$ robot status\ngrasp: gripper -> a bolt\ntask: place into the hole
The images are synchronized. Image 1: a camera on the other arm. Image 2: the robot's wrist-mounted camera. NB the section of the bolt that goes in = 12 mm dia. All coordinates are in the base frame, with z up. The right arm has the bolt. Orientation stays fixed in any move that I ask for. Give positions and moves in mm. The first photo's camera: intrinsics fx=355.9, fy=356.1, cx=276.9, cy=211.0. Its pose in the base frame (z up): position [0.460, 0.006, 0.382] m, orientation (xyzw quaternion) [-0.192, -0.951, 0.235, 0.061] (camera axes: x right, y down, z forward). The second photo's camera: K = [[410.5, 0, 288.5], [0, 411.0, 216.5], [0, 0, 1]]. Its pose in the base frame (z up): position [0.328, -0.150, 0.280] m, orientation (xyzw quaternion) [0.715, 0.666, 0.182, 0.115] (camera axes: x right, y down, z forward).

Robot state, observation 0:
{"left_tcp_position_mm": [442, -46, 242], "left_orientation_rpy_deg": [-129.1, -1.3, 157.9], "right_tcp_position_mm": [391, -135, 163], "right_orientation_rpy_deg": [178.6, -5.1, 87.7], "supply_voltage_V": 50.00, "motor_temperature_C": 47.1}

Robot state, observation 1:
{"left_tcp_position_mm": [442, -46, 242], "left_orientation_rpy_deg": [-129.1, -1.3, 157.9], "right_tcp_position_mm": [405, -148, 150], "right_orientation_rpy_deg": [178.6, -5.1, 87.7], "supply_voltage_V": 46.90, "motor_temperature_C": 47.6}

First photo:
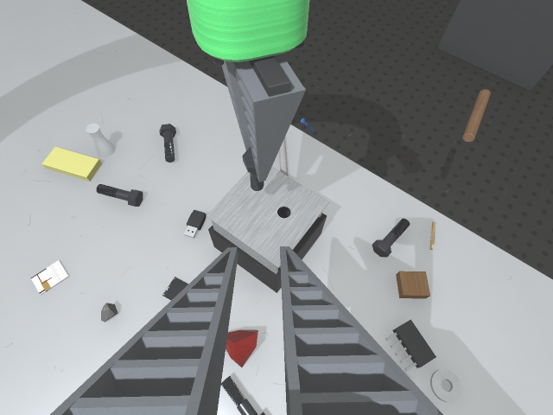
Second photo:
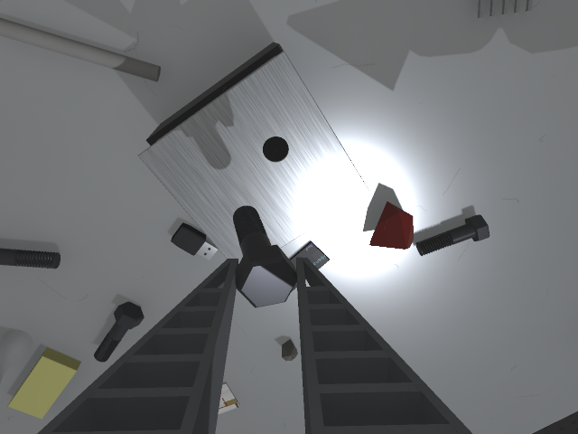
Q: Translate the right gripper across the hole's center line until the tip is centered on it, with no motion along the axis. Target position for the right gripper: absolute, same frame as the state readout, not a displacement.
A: [385, -131, 150]
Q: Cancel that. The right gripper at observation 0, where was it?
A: [391, -135, 163]
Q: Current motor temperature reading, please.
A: 47.6 C
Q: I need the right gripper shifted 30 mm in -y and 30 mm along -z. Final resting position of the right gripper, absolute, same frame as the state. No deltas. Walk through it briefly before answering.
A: Now at [405, -148, 150]
Move by [0, -30, -30]
x: 405 + 0 = 405
y: -148 - 30 = -178
z: 150 - 30 = 120
=> [405, -178, 120]
